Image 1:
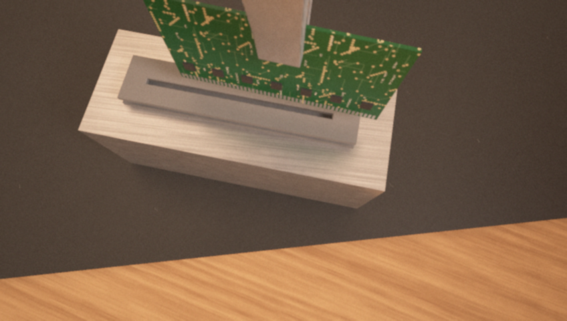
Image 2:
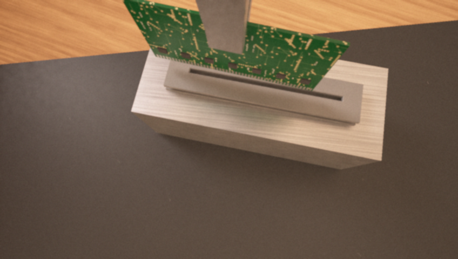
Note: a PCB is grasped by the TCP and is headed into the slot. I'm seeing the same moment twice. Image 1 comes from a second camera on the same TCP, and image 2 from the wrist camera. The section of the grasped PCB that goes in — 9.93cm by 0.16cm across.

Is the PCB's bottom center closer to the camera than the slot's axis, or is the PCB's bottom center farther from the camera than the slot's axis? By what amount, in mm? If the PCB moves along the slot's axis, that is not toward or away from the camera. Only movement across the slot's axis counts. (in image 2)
0.4 mm farther
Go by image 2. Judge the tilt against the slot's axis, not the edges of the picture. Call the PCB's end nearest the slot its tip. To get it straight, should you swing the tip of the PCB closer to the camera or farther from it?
closer
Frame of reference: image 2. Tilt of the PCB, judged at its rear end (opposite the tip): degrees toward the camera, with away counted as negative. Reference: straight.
2°
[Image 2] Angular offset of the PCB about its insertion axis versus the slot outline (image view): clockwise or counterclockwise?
clockwise
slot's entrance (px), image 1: [238, 98]
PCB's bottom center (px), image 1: [277, 96]
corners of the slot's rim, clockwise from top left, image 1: [149, 78], [330, 112], [329, 118], [147, 83]
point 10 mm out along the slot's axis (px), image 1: [235, 89]
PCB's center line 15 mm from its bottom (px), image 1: [277, 80]
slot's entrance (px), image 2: [265, 84]
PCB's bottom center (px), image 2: [232, 72]
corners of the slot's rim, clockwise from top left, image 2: [191, 68], [341, 96], [340, 100], [190, 72]
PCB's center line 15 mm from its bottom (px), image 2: [232, 61]
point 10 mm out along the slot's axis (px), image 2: [267, 77]
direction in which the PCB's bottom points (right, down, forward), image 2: [0.01, 0.20, 0.98]
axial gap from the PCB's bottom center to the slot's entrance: 9.4 mm
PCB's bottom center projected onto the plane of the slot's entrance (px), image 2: [232, 78]
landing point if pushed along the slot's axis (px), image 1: [278, 105]
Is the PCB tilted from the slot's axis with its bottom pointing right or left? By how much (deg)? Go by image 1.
1° left
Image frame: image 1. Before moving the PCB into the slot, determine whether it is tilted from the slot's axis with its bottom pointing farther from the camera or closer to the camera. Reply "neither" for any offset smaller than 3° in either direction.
neither
